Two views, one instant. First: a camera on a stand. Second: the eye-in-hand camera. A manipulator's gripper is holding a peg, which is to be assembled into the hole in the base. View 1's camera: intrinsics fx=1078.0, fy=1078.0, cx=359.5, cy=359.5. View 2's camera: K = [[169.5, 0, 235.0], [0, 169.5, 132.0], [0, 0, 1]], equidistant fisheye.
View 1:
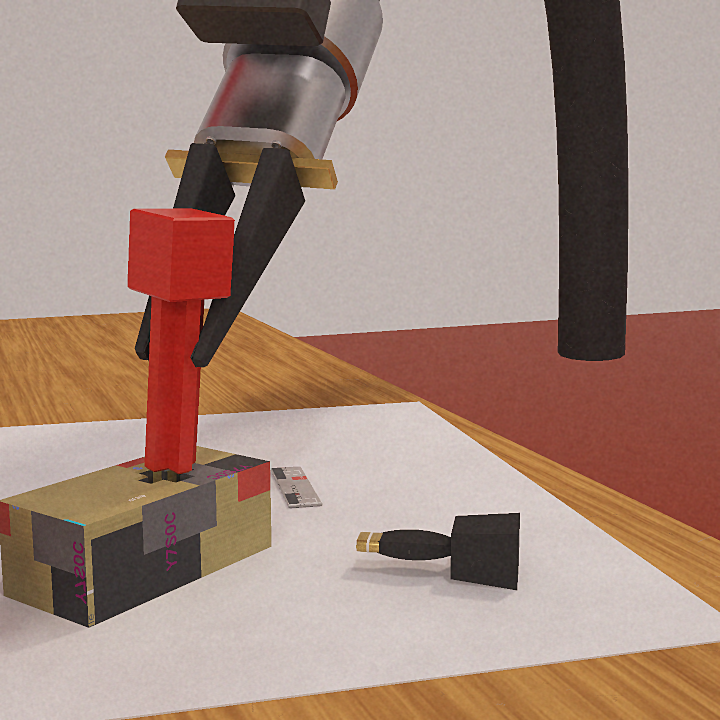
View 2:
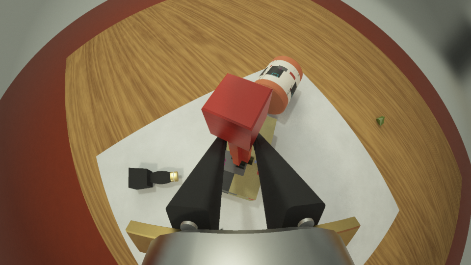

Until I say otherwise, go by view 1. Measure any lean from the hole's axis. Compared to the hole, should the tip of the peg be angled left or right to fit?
Right.
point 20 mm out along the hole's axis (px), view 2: (244, 153)
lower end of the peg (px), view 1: (170, 466)
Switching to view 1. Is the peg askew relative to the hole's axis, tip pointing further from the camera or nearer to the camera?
further
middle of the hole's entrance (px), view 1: (163, 474)
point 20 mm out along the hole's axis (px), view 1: (162, 431)
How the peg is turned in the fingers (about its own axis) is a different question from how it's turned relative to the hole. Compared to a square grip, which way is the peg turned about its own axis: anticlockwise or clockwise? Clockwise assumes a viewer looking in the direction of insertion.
clockwise
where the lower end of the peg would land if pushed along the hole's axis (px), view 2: (240, 157)
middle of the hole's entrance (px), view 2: (243, 158)
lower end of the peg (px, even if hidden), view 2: (240, 156)
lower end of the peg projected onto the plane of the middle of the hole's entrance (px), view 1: (170, 475)
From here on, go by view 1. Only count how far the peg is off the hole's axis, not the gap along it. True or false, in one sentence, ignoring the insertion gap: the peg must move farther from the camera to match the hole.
True, it must move farther from the camera.
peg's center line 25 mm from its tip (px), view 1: (172, 413)
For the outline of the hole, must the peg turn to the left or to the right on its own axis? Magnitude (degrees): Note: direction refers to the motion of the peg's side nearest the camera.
right, 10 degrees
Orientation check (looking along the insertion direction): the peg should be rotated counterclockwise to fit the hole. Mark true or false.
True
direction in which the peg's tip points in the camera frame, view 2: [0.04, 0.43, 0.90]
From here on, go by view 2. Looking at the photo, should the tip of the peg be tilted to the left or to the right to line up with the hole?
To the left.
